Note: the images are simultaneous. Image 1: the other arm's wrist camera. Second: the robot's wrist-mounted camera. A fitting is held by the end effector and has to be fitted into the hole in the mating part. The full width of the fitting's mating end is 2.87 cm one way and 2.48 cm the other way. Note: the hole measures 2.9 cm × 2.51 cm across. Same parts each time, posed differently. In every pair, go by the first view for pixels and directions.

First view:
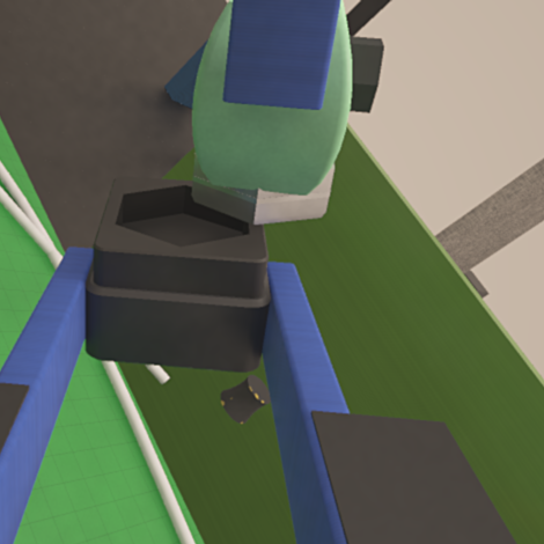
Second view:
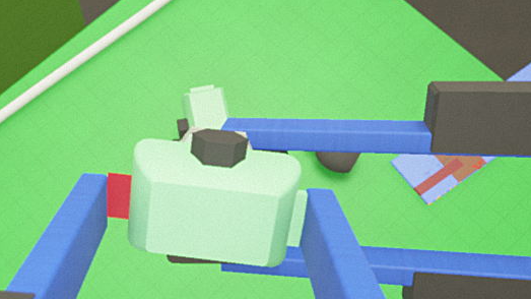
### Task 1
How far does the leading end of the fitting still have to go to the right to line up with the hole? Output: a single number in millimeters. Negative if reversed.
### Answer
-14.3
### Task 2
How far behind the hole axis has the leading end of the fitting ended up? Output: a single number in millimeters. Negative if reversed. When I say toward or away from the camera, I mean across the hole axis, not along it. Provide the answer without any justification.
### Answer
4.1

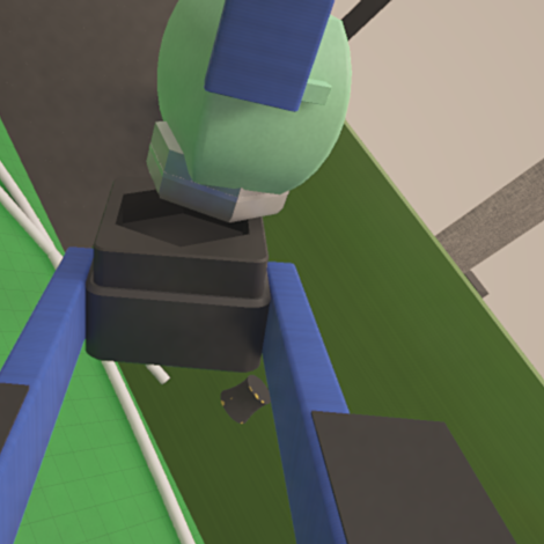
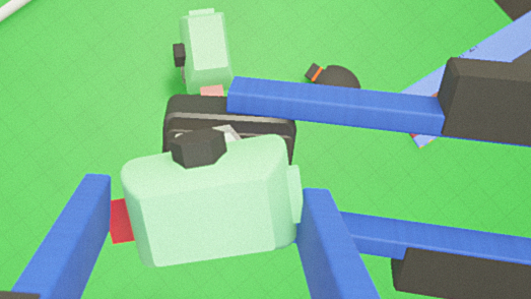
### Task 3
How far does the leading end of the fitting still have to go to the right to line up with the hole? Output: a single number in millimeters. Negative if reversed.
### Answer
-5.0
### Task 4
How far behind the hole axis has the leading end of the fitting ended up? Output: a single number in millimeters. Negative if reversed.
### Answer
4.6

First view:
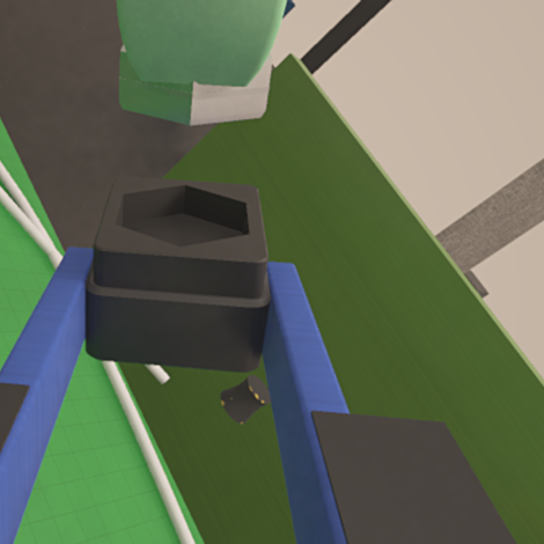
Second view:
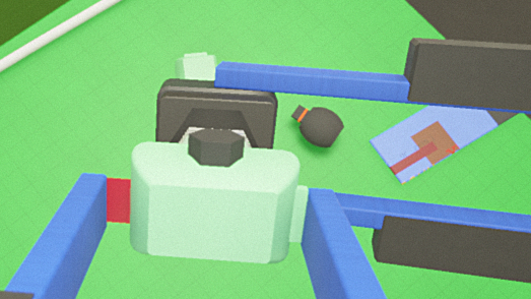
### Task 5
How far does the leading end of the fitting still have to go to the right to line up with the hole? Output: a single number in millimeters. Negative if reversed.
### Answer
0.0
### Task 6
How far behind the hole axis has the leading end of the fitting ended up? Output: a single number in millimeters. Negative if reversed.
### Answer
0.0

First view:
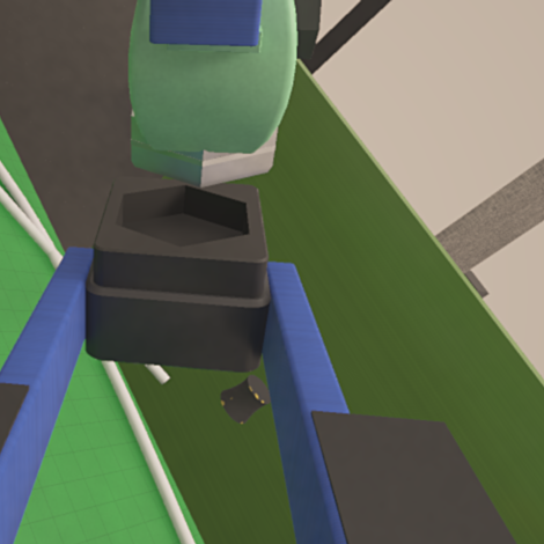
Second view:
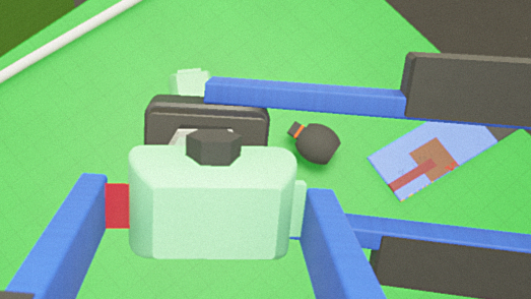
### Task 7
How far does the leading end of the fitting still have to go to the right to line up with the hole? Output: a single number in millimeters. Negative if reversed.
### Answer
-2.3

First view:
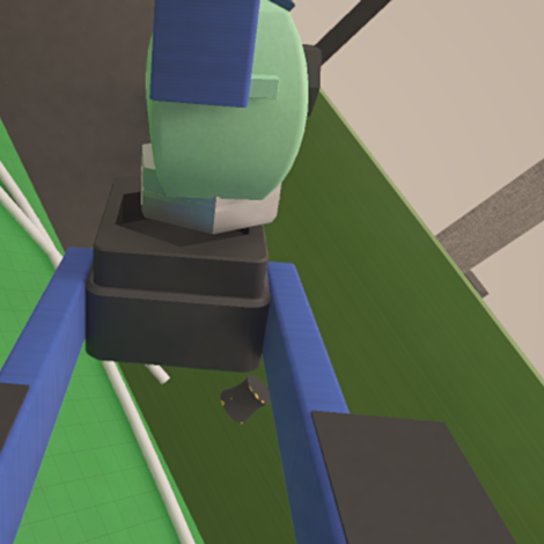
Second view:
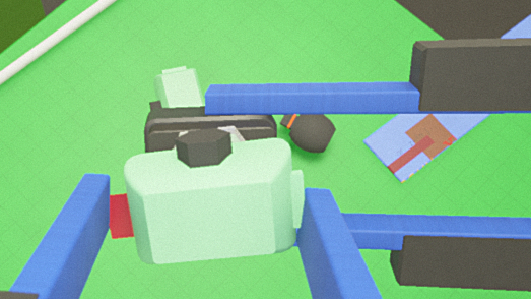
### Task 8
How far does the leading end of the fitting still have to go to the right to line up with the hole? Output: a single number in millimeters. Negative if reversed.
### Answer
-4.0

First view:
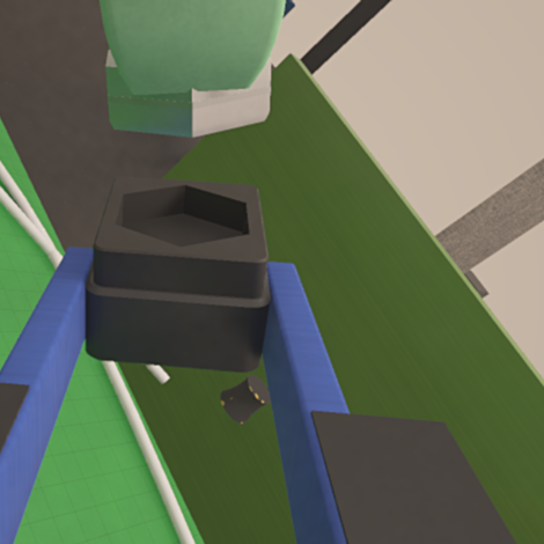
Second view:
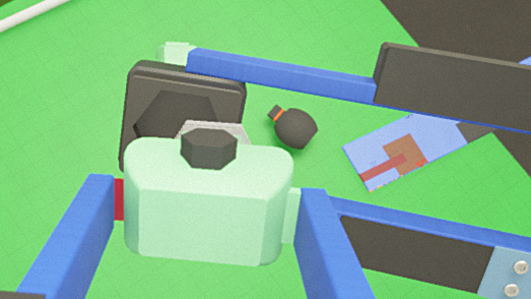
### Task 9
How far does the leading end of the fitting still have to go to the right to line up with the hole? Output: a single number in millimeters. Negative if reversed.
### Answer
0.8
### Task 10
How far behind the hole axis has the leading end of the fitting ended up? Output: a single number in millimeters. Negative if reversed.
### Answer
-10.5
